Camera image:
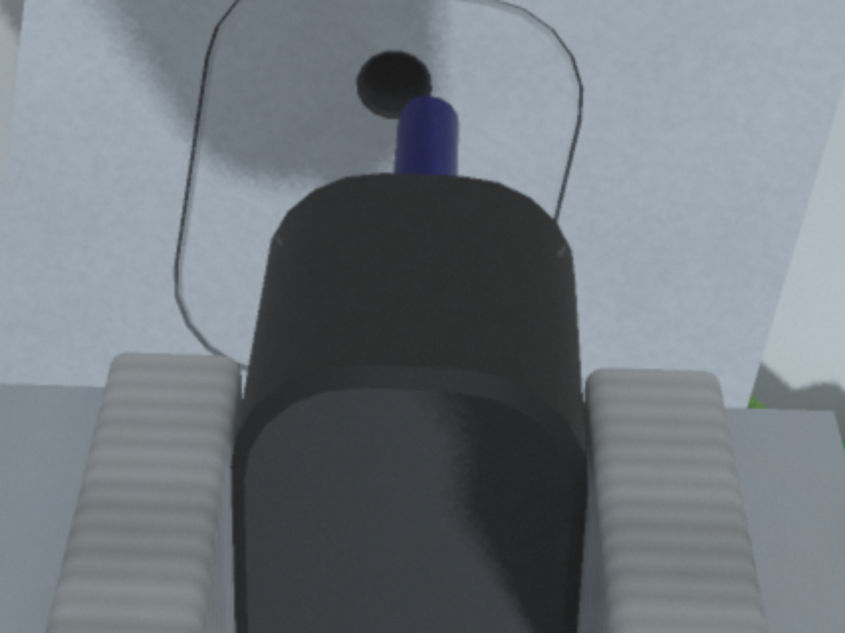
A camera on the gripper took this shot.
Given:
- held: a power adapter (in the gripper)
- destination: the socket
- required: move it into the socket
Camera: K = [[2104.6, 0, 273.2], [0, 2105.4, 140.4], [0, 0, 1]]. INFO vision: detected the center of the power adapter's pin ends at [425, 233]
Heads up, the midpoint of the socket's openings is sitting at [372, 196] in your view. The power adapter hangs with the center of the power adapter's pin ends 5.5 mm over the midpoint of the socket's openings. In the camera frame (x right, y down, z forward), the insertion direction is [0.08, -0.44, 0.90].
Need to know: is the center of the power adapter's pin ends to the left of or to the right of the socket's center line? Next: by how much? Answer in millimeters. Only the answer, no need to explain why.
4 mm right

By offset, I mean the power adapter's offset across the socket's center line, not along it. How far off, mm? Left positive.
-4 mm

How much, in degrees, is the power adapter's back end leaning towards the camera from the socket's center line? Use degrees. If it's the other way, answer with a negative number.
-3

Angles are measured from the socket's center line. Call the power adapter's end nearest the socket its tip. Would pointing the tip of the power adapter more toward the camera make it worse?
Yes

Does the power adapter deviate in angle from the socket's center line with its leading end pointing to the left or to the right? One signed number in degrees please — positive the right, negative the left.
+1

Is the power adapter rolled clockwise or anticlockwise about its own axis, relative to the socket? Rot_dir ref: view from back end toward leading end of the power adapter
anticlockwise

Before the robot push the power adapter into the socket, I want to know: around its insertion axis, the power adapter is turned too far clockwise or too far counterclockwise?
Too far counterclockwise
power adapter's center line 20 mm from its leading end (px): [416, 392]
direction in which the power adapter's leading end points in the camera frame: [0.09, -0.48, 0.87]
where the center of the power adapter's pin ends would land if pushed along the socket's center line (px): [426, 198]
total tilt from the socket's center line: 3°
